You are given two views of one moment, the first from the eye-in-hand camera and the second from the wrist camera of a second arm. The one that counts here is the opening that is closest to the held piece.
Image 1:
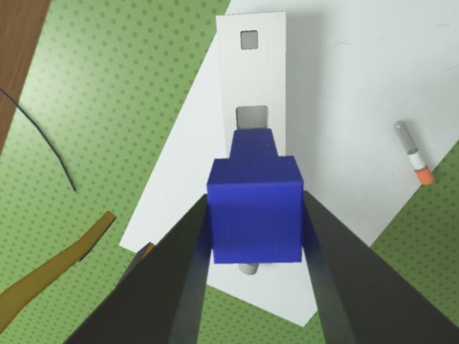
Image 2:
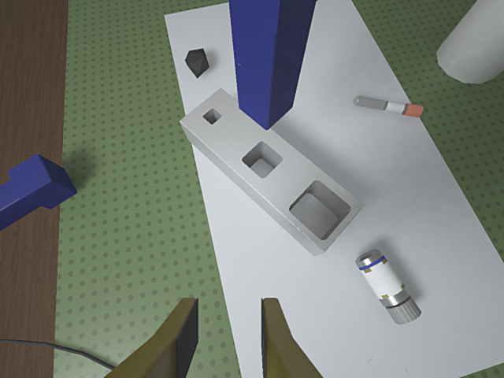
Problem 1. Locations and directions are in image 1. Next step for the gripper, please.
It's lined up and straight, so guide it straight in.

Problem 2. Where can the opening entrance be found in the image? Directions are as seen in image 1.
[252, 121]

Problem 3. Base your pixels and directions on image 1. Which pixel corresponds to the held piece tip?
[253, 147]

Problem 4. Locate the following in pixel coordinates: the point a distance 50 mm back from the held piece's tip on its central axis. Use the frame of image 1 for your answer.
[254, 179]

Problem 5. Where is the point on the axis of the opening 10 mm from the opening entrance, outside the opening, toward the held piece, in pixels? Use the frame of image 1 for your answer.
[252, 124]

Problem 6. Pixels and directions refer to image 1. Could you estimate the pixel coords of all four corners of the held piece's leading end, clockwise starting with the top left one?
[233, 129], [271, 128], [272, 164], [235, 165]

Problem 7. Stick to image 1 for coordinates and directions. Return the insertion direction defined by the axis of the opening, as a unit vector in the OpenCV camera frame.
[0.05, -0.37, 0.93]

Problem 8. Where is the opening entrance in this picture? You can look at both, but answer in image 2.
[262, 159]

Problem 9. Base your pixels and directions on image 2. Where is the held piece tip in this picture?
[265, 106]

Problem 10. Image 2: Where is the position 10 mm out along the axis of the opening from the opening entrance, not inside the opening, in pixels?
[262, 153]

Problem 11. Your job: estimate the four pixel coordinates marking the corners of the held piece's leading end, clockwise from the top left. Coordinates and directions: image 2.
[237, 107], [264, 84], [293, 106], [266, 131]

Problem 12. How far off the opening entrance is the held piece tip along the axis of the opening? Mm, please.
69 mm

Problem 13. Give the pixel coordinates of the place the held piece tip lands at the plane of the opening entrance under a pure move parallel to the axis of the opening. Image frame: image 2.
[262, 159]

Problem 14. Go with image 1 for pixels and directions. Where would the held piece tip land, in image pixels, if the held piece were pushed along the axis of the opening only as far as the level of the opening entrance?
[252, 122]

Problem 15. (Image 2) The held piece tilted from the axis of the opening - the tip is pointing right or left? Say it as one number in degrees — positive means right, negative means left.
0
